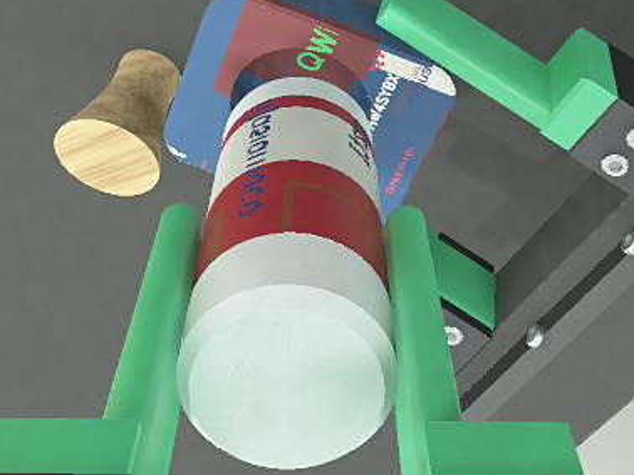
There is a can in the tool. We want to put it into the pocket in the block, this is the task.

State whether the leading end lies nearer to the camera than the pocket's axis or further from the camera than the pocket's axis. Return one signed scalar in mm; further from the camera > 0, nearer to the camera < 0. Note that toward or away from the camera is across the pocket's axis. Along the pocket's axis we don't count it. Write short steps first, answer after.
Leading end at [298, 139], pocket at [299, 109]
Gap along the axis ≈ 12.2 mm
Pushed straight in, it lands at [306, 103]
Its miss has a component of 7.4 px nearer to the camera
Scale that way ≈ 3.81 px/mm
Offset = 7.4 / 3.81 = 1.9 mm
Answer: -1.9
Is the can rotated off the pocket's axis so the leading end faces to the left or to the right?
left
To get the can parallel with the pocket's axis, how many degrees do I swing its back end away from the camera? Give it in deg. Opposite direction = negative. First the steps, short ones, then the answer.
If it were straight, the can would be seen about 39° from end-on
It's seen about 31° from end-on
Its back end leans 39 - 31 = 8° nearer to the camera, so its leading end points further from the camera
Answer: +8
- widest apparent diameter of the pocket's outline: 142 px
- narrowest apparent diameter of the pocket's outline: 117 px
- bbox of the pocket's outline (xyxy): [230, 48, 371, 167]
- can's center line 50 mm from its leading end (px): [289, 325]
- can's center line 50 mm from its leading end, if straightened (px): [251, 355]
